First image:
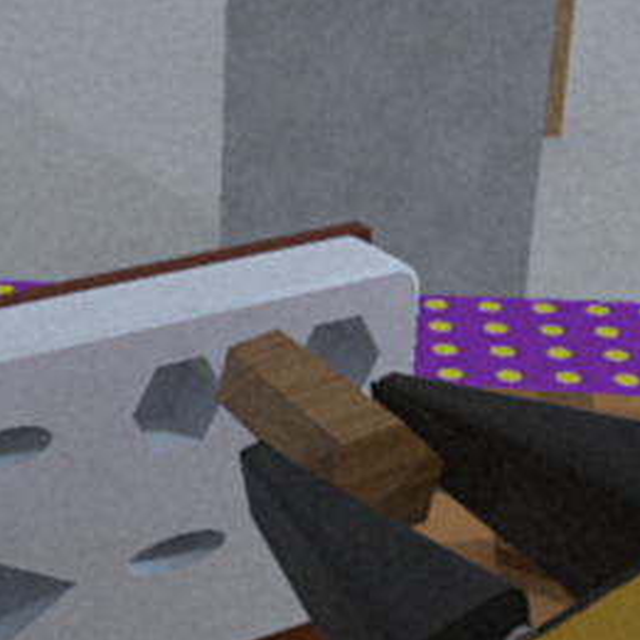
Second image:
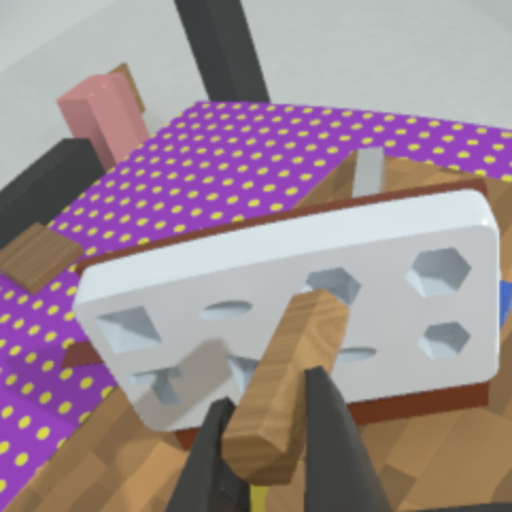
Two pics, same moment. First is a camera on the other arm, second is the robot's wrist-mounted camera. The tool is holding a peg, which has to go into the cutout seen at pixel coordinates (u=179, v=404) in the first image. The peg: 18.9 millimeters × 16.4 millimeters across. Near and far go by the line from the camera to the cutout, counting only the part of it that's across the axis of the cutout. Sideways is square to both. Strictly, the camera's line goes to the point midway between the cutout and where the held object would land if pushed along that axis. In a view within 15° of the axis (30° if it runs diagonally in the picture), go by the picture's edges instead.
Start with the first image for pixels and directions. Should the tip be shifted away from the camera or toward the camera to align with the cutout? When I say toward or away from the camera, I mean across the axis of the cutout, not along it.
away
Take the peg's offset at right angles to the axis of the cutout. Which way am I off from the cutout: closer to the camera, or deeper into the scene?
Closer to the camera.
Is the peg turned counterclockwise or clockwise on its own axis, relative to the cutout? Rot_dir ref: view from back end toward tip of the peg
counterclockwise
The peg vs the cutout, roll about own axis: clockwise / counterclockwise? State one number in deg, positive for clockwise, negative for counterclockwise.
-13
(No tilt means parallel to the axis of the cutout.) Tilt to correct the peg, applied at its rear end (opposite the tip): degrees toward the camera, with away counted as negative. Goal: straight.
-18°
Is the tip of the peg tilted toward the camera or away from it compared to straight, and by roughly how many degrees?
Away from the camera, 18°
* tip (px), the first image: (265, 380)
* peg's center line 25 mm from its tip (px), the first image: (313, 422)
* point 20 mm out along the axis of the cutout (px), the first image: (236, 446)
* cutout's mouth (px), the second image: (330, 290)
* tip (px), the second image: (319, 315)
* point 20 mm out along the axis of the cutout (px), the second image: (334, 332)
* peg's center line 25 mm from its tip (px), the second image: (295, 372)
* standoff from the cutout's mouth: 30.7 mm
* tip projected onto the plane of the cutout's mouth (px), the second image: (314, 249)
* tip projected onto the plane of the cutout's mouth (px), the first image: (173, 318)
